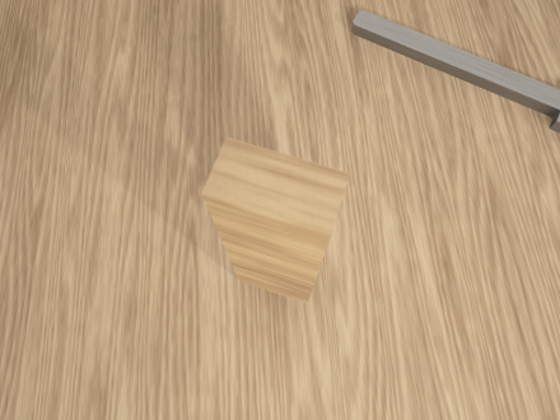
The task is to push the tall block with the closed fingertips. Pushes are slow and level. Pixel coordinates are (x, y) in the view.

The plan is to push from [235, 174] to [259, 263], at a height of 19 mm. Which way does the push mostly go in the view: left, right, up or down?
down

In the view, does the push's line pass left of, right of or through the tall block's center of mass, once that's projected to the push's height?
Left of it

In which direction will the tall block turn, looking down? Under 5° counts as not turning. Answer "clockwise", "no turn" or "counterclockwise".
counterclockwise
